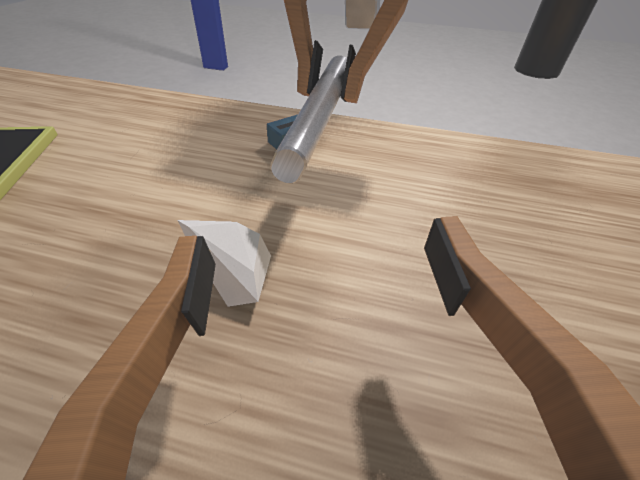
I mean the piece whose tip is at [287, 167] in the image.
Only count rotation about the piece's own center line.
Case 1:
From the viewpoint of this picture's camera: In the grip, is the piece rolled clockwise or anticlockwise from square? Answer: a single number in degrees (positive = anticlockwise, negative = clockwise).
-23
